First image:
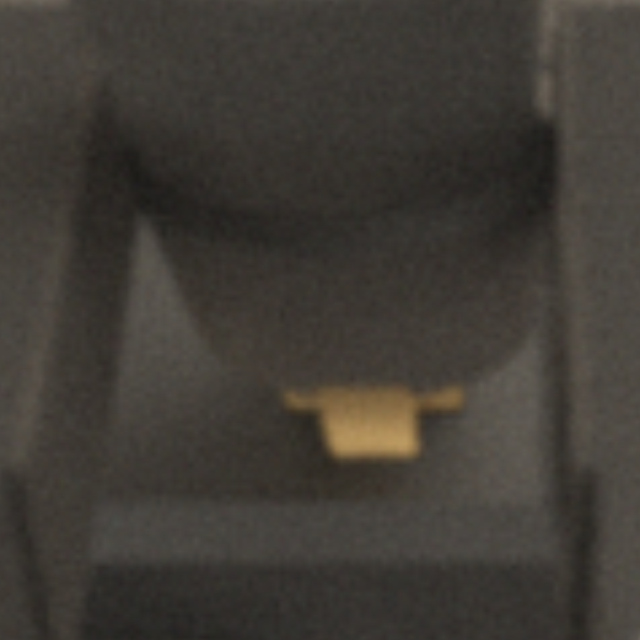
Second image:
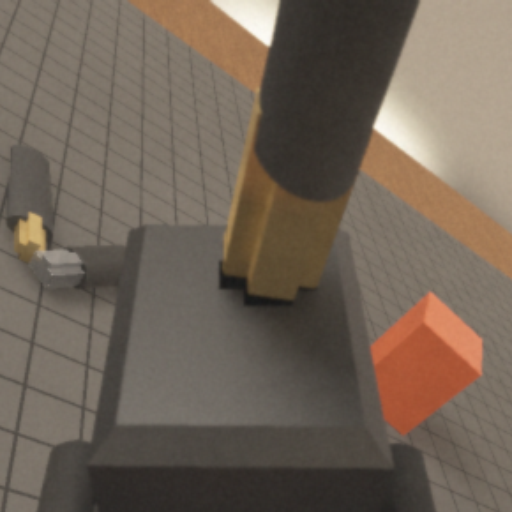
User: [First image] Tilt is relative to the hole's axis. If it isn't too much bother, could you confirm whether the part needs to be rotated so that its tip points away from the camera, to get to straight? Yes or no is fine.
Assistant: No

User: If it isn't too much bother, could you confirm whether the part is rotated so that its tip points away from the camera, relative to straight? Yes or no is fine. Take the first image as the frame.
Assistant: Yes

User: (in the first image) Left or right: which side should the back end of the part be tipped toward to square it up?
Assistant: Right

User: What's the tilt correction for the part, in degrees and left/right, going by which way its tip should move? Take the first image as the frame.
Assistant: 2° left
